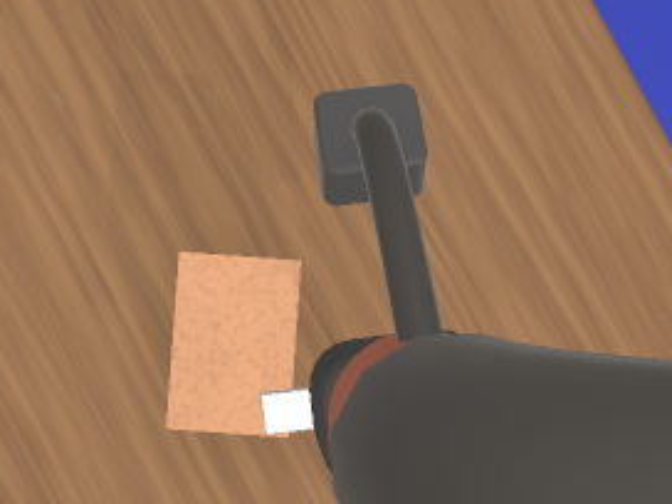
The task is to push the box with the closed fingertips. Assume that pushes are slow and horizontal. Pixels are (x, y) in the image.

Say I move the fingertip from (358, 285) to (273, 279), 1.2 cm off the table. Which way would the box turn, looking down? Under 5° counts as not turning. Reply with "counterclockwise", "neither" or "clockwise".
counterclockwise
